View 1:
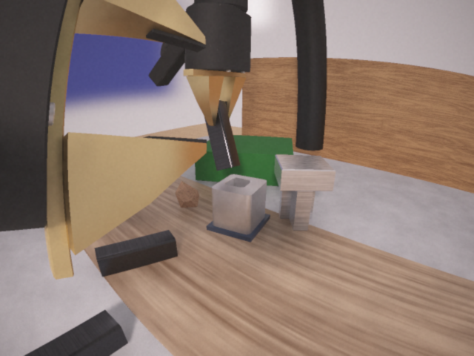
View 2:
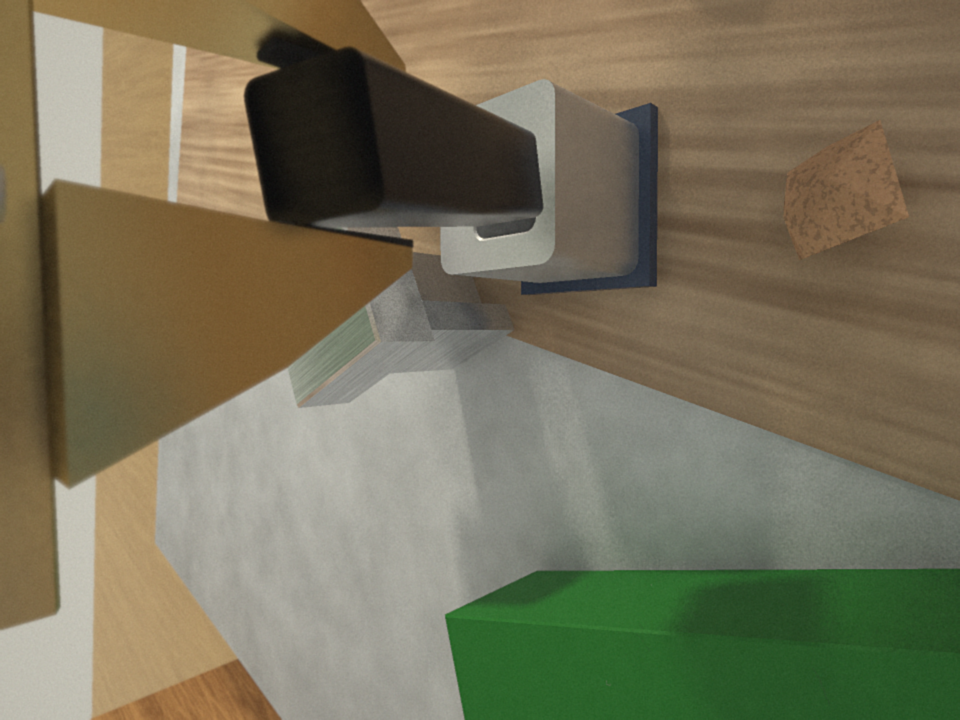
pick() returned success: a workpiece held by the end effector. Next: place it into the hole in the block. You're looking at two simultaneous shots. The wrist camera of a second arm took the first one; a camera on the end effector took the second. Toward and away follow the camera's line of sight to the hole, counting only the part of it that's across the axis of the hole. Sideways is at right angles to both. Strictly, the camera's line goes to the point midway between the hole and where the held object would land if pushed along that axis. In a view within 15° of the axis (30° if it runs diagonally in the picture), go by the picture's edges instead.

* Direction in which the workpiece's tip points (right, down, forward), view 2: [0.39, -0.21, 0.90]
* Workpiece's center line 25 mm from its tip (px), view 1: [223, 145]
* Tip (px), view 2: [500, 180]
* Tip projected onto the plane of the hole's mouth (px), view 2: [535, 189]
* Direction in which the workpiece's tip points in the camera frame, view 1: [0.23, 0.97, 0.03]
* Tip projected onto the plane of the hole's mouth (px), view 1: [228, 180]
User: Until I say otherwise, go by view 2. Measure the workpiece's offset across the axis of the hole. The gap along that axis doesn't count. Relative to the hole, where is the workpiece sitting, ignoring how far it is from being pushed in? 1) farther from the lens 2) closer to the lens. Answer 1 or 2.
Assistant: 2
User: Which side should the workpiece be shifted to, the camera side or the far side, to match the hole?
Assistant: The far side, 11 mm.
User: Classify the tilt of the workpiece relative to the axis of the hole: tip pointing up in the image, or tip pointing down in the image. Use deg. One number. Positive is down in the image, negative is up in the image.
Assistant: -2.0
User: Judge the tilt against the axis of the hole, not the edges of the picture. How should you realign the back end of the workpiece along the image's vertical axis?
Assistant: Tilt it up
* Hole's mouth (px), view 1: [238, 182]
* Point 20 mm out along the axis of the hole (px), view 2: [450, 181]
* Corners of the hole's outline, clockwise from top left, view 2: [474, 162], [534, 144], [534, 229], [474, 240]
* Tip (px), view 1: [228, 168]
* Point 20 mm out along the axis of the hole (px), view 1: [238, 163]
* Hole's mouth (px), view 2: [503, 194]
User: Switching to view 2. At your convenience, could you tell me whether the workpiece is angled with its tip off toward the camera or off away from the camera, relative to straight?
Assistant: Away
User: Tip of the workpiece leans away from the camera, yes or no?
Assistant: Yes
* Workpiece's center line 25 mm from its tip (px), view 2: [457, 171]
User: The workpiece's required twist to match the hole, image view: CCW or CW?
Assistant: CW
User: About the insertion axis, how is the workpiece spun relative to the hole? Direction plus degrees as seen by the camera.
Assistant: CCW 2.0°
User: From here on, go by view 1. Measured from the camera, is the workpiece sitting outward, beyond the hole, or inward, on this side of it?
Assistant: Outward
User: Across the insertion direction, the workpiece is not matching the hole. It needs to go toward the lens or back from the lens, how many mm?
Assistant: Toward the lens, 6 mm.
